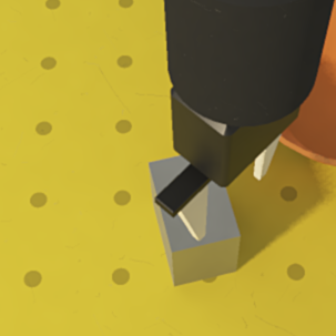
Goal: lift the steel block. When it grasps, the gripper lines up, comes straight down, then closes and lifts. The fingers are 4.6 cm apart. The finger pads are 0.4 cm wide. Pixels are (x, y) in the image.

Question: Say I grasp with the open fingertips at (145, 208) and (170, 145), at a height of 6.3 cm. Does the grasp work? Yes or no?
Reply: No
